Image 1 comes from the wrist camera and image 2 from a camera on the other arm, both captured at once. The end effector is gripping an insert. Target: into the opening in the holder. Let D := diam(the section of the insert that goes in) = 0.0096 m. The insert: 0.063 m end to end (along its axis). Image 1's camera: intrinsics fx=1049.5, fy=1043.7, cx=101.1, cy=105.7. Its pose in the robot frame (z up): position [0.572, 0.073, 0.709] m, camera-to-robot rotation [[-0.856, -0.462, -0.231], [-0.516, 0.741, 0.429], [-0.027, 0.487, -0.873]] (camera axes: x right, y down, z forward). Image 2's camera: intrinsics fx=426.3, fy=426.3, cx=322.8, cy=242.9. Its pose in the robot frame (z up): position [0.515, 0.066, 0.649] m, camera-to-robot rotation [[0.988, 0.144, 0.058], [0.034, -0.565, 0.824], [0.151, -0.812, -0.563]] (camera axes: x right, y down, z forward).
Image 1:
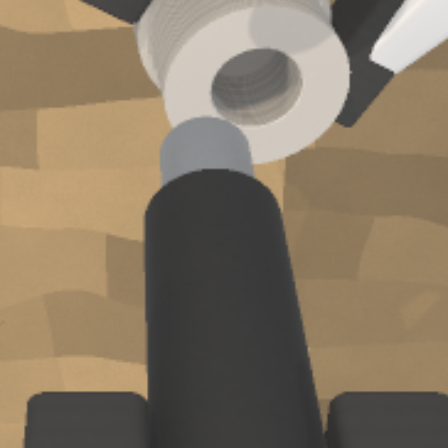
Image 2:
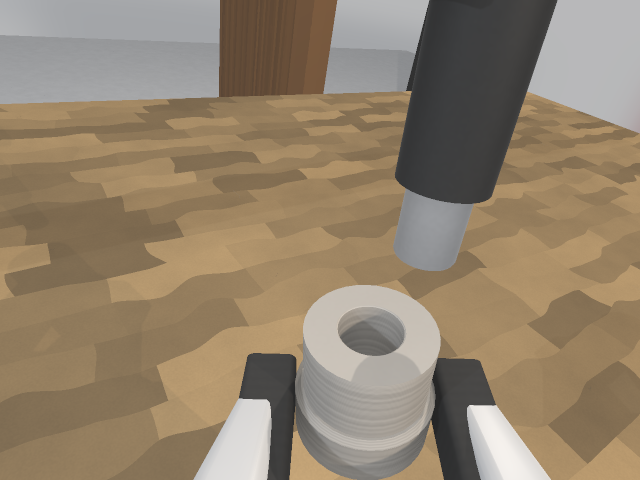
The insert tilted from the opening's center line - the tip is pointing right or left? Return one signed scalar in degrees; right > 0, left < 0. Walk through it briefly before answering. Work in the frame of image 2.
Tip at (423, 254)
30 mm back along its center line: (481, 38)
If it were straight, that would be at (464, 39)
The difference has a component of 17.7 px right
At about 9.01 px/mm, that's 17.7 / 9.01 = 2.0 mm
Its back end leans asin(2.0 / 30) = 4° that way, so its tip points left
Answer: -4
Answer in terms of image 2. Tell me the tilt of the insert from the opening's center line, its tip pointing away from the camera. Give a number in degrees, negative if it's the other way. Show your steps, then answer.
Tip at (423, 254)
30 mm back along its center line: (481, 38)
If it were straight, that would be at (464, 39)
The difference has a component of 3.3 px farther from the camera
At about 1.42 px/mm, that's 3.3 / 1.42 = 2.3 mm
Its back end leans asin(2.3 / 30) = 4° that way, so its tip points closer to the camera
Answer: -4
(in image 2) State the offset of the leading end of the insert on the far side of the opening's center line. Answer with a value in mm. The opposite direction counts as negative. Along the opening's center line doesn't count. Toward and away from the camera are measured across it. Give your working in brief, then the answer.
Image 2: tip at (423, 254), opening at (371, 328)
Image 1: tip at (204, 151), opening at (257, 89)
Let g be the gap along the axis, d the offset away from image 2's camera, and s the offset to the right in image 2
s ≈ 6.2 mm
In image 2 it looks 12.3 mm out along the axis: 0.71 g + 0.71 d - 0.04 s = 12.3
In image 1 it looks -7.6 mm across the axis (right is positive): -0.91 d - 0.42 s = -7.6
Solving: g = 12.2 mm, d = 5.5 mm
Answer: 5.5
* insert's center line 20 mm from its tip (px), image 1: (218, 281)
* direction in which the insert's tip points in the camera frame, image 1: [0.02, -0.56, 0.83]
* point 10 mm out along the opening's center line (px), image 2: (376, 280)
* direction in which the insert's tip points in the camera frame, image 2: [-0.10, 0.85, 0.51]
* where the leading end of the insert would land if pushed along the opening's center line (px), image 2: (412, 312)
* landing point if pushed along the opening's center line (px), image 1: (187, 90)
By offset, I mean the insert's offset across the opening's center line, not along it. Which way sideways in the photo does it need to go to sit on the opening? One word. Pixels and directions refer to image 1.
right
